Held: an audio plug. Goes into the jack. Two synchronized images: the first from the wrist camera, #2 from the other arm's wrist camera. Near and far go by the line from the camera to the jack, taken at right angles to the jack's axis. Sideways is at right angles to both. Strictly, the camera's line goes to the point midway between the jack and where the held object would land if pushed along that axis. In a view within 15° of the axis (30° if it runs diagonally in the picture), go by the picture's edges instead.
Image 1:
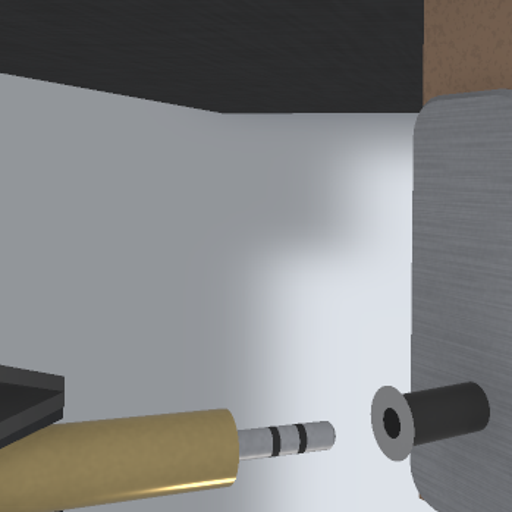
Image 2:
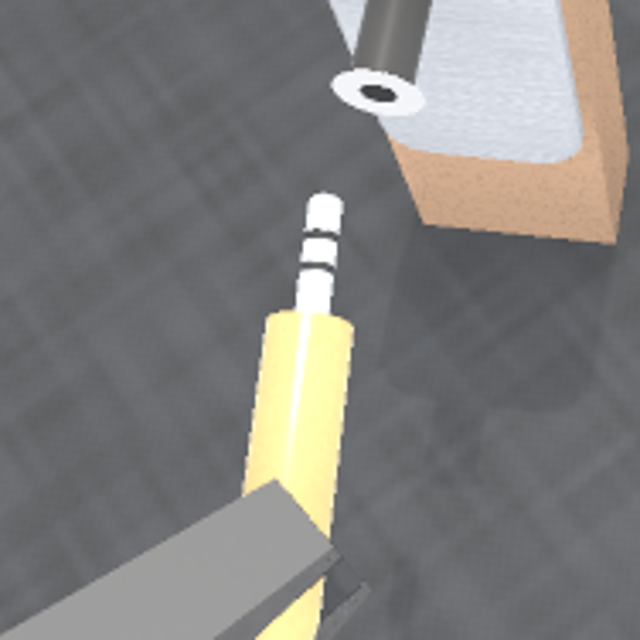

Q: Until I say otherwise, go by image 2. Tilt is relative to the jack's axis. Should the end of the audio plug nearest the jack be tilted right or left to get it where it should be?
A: right
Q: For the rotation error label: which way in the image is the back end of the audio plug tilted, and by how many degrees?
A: Right, 5°
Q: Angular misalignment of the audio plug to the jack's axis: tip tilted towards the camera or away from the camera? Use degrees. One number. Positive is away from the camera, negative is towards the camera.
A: -1
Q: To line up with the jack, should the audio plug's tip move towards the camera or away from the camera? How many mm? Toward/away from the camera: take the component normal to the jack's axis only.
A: Towards, 2.4 mm
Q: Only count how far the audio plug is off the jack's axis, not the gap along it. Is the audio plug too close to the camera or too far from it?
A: Too far
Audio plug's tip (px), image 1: (331, 434)
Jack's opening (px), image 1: (391, 423)
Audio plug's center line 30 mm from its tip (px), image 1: (86, 463)
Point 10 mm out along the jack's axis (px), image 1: (330, 435)
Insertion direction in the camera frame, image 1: [0.83, 0.01, 0.55]
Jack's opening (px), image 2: (378, 93)
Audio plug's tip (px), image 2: (326, 197)
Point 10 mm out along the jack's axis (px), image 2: (359, 177)
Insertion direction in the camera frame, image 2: [0.14, -0.89, 0.43]
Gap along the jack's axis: 12.1 mm
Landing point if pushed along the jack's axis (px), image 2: (350, 96)
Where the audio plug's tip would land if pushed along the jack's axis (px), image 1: (407, 419)
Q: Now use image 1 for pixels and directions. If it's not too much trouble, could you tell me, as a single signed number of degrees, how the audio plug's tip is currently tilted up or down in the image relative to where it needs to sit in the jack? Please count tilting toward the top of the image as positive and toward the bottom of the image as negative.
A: -4°
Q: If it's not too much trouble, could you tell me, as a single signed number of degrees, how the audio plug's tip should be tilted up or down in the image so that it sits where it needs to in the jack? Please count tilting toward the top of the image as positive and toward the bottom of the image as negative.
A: +4°
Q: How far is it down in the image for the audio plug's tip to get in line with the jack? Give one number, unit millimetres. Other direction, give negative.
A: 0.1
